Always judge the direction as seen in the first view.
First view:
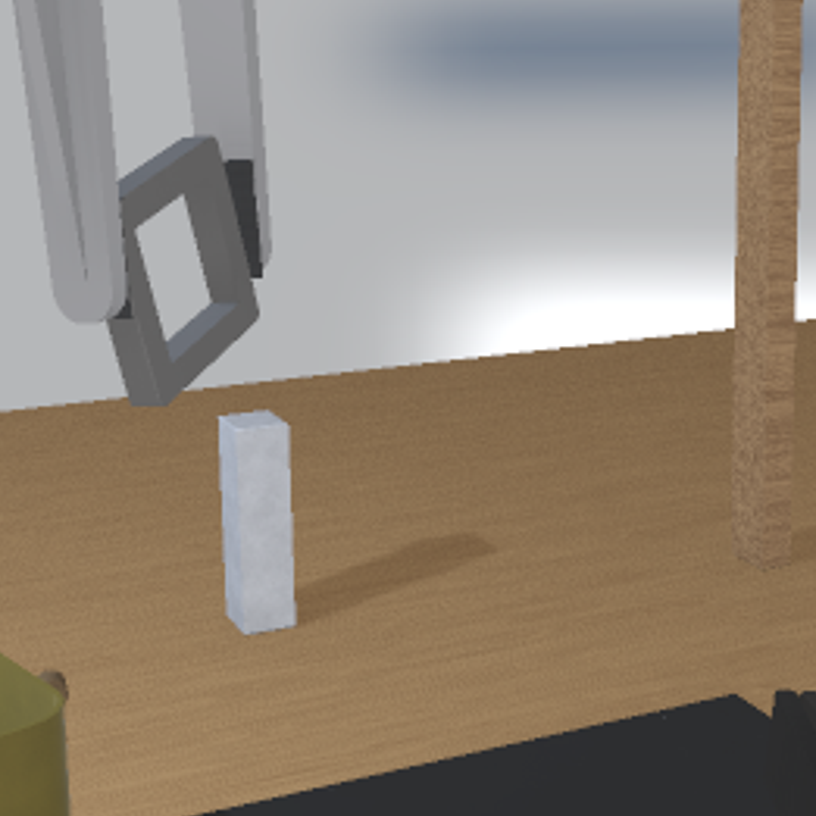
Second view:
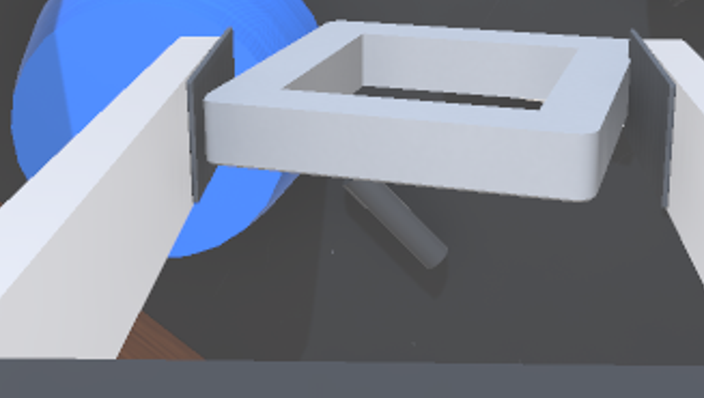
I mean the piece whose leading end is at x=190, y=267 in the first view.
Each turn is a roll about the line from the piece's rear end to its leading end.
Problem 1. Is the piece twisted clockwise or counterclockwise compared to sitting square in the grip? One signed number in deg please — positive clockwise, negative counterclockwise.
-15
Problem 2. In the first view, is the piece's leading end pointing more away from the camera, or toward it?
Toward
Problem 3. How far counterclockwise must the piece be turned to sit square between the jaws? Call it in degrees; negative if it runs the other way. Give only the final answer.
-15
